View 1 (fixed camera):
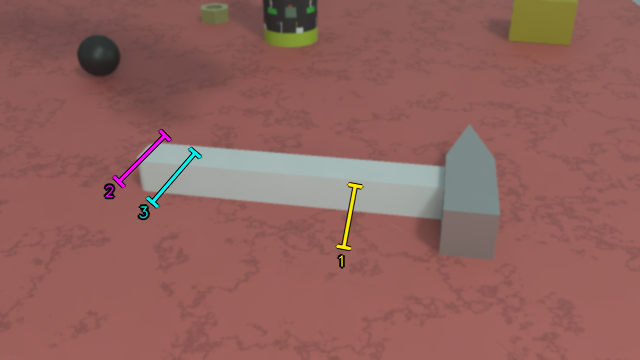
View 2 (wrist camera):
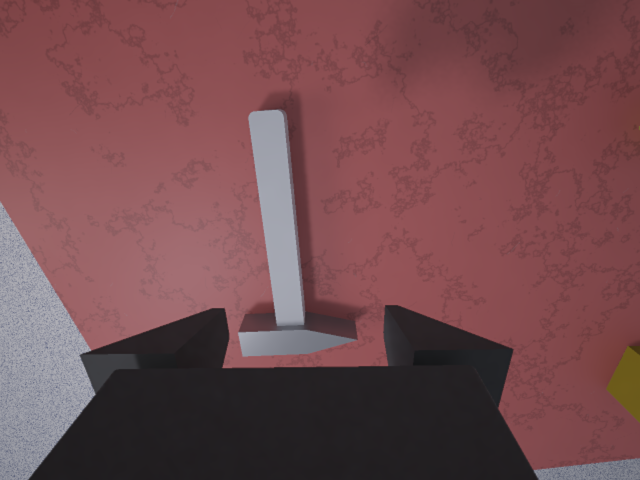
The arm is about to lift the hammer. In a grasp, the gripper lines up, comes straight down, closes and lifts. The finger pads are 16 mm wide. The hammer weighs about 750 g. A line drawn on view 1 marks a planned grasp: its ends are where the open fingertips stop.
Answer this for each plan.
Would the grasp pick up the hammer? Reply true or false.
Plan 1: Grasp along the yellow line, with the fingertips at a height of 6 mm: false
